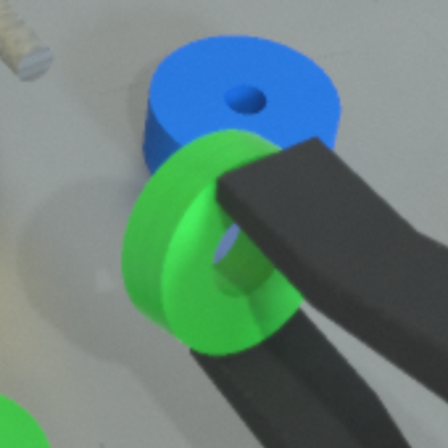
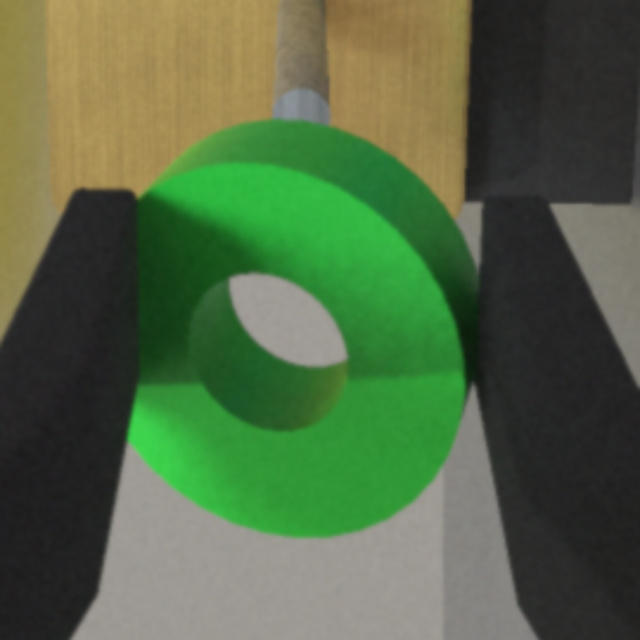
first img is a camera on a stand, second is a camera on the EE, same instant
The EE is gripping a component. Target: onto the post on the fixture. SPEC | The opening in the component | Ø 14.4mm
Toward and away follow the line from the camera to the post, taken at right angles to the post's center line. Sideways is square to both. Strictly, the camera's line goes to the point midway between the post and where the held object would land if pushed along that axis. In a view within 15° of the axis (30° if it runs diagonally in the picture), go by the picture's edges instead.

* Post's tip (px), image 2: (301, 116)
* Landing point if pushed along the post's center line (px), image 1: (50, 59)
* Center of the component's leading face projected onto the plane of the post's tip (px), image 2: (302, 93)
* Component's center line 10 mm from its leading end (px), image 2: (269, 349)
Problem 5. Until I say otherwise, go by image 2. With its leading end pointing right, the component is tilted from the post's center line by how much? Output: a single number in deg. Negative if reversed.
16.7
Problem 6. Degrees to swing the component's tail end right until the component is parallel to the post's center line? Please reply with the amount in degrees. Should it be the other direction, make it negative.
16.7
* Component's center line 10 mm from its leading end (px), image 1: (245, 253)
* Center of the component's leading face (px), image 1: (206, 229)
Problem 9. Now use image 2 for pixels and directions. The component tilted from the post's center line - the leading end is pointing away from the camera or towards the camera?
Away
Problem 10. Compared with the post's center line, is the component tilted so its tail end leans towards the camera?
Yes
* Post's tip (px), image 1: (35, 64)
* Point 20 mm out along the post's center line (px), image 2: (301, 192)
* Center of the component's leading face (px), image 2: (302, 293)
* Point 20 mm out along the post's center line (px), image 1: (101, 137)
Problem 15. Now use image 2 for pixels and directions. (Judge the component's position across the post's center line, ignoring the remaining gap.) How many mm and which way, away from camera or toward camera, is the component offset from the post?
3 mm toward the camera.
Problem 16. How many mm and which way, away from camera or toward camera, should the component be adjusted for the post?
3 mm away from the camera.
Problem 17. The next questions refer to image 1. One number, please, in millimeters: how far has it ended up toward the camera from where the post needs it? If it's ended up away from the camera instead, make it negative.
-2 mm
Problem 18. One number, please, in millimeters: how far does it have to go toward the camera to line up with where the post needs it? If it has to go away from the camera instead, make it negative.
+2 mm
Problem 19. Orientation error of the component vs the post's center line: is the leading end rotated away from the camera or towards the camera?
Away
